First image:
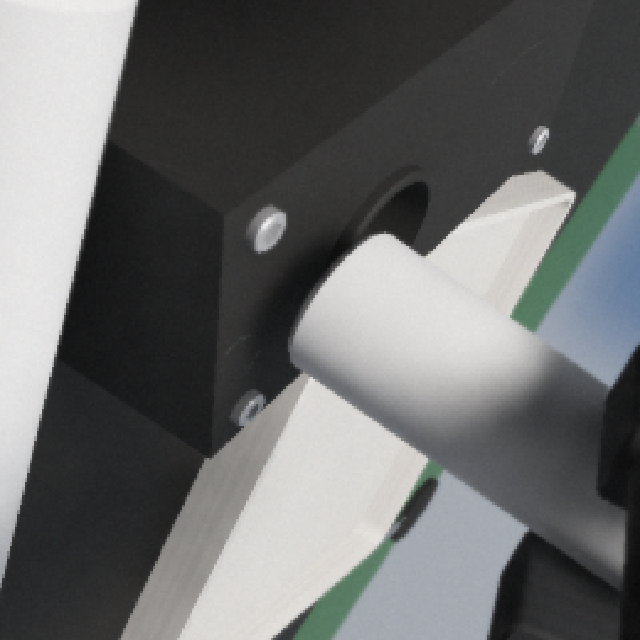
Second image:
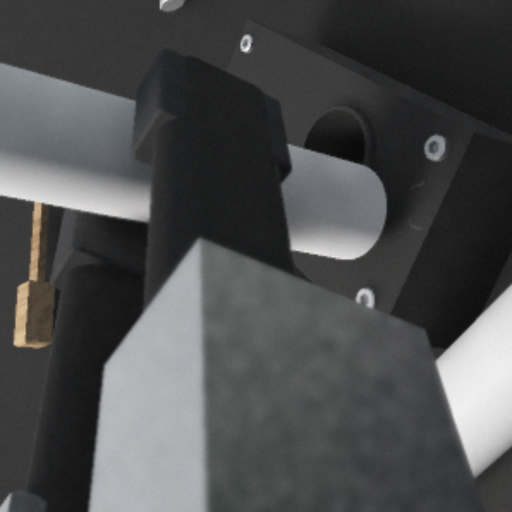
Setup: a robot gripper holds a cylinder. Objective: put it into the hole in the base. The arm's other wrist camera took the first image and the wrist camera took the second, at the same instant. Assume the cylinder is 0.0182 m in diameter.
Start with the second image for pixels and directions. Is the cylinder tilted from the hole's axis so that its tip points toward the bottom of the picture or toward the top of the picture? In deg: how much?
Down, 2 degrees
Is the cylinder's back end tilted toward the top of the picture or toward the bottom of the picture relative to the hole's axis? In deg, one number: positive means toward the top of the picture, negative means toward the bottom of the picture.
2
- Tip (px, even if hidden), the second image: (353,212)
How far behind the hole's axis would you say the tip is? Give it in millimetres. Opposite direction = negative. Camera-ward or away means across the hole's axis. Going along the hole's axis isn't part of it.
-12.8
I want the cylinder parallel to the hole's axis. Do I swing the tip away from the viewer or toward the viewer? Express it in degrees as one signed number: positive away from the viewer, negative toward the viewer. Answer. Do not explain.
-1
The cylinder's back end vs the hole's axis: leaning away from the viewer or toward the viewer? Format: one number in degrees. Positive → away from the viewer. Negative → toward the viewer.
-1
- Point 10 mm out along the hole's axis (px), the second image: (295,145)
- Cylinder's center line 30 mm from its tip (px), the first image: (555,447)
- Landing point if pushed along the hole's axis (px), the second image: (365,214)
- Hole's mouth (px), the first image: (385,246)
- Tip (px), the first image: (337,295)
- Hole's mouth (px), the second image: (331,154)
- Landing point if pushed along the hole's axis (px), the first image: (313,280)
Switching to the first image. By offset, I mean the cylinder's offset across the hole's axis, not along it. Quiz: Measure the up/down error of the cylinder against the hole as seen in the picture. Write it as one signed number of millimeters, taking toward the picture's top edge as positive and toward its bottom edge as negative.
-8.1 mm
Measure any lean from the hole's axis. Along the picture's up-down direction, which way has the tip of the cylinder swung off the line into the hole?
Upward
